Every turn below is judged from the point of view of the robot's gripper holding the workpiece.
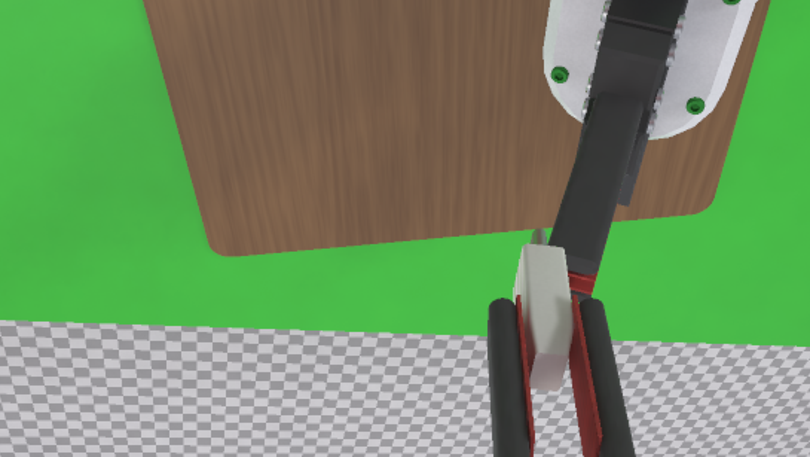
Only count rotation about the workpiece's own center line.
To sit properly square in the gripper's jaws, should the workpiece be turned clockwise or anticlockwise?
anticlockwise
